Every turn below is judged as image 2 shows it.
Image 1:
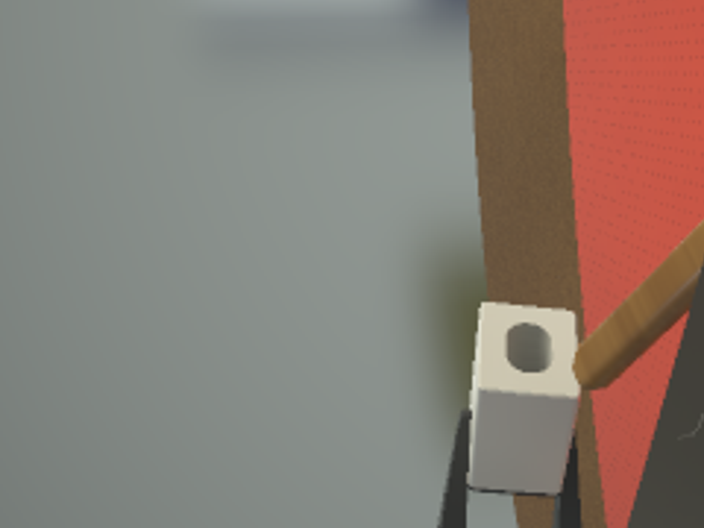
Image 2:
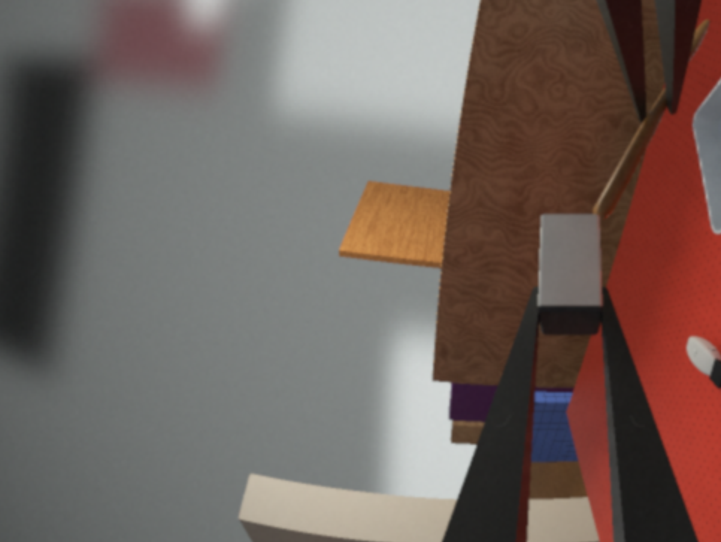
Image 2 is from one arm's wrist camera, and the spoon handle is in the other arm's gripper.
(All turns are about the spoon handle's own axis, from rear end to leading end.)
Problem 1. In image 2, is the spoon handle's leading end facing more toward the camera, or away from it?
toward
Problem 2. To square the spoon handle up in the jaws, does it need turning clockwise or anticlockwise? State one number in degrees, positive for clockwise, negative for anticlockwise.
-34
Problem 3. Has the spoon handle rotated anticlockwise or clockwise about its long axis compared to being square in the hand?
clockwise
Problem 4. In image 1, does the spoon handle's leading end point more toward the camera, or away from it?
away
